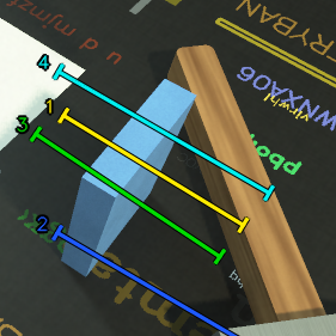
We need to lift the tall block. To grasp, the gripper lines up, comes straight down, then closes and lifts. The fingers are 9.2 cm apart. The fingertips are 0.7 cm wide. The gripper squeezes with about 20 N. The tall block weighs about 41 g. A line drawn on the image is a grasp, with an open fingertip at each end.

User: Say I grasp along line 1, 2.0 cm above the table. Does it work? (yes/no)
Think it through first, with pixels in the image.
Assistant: Open fingertips: [63, 115] and [243, 225]
Way in: clear.
The fingers overlap it by 4.4 cm from their tips.
Width at the pads: 1.2 cm
Once gripped, the pads press on it head-on.
Weight: about 41 g
Center of mass: [121, 186], 2.6 cm horizontally from the middle of where it's gripped
The pads can hold that.
Answer: yes
